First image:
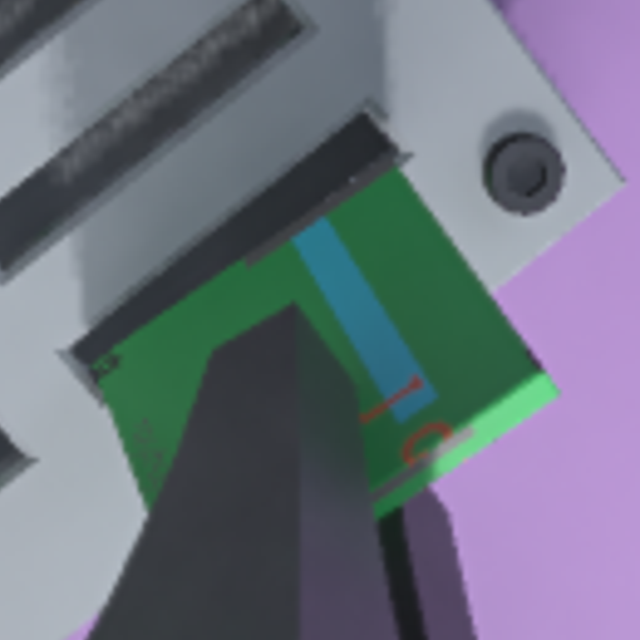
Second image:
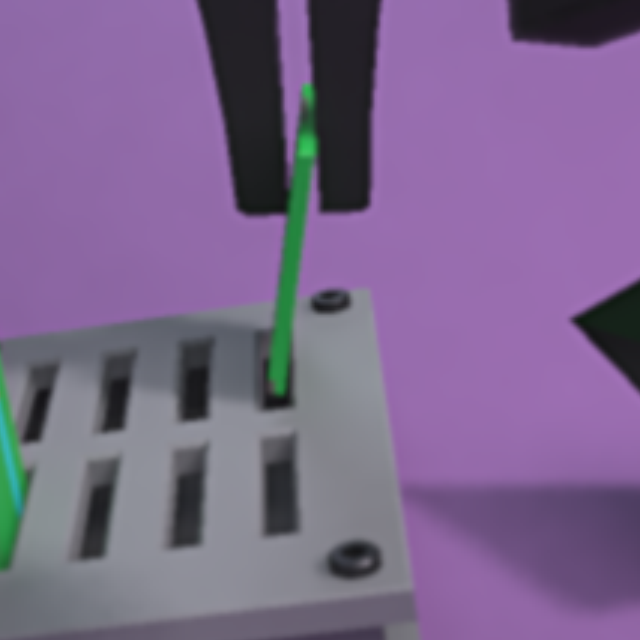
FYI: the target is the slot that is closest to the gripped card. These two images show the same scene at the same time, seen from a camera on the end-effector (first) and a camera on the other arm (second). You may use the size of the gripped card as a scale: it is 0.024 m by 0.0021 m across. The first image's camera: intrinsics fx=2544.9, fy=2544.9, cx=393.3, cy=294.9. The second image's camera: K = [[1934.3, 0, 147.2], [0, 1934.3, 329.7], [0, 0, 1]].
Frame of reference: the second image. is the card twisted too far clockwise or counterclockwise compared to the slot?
clockwise
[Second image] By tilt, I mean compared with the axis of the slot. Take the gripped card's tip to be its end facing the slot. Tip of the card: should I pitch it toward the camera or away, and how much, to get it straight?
Toward, 6°
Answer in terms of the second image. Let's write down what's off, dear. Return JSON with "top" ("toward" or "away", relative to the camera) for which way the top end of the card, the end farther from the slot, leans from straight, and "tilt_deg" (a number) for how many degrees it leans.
{"top": "toward", "tilt_deg": 6}
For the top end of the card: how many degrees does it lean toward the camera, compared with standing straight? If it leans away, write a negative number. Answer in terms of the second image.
+6°
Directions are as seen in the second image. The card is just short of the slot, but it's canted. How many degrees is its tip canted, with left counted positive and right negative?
+14°
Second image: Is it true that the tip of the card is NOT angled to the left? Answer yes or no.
no
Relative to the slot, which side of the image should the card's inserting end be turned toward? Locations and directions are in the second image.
Right
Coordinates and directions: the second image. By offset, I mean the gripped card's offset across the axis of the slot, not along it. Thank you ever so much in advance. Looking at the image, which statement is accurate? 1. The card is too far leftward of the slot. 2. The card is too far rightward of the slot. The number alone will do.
2
